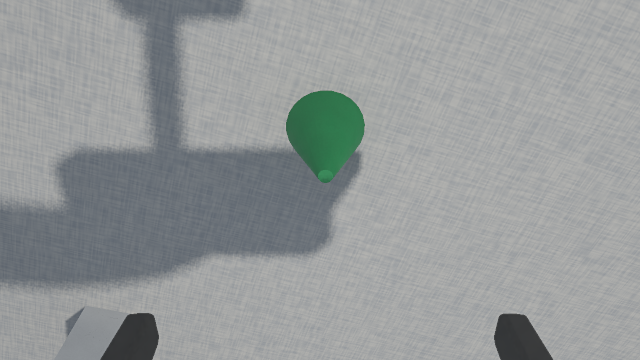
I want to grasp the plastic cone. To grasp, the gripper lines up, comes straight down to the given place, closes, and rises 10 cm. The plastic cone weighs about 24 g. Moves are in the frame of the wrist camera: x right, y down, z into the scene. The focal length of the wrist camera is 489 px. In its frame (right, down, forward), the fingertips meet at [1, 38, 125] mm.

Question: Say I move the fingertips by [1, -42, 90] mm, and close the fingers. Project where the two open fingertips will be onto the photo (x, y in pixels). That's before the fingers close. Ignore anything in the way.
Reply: [227, 170] and [424, 170]

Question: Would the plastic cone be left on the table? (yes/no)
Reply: no
